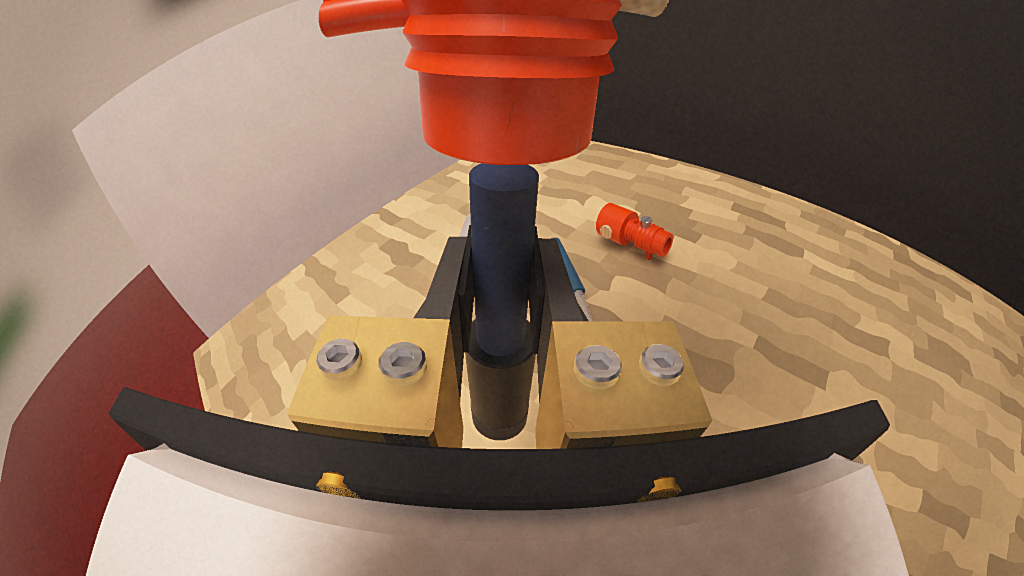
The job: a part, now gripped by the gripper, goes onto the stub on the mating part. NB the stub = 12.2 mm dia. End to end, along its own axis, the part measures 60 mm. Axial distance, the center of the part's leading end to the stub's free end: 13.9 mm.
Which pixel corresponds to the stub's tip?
(504, 174)

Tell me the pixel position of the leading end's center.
(507, 131)

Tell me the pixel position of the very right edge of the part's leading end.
(589, 135)

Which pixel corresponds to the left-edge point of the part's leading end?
(424, 131)

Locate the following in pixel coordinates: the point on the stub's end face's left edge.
(469, 173)

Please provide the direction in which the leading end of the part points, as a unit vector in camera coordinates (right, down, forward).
[-0.03, 0.72, 0.70]

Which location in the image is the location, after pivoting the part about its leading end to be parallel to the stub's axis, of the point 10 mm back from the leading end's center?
(509, 49)

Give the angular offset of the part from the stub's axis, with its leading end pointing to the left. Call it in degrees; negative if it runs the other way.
0.0

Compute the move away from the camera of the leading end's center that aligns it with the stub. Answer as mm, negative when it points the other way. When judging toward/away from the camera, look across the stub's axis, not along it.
15.7

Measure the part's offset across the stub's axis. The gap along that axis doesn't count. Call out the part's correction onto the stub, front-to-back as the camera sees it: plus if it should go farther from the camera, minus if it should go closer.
+15.7 mm

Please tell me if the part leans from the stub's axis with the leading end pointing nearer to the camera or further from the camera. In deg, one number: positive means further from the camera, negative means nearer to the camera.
0.0
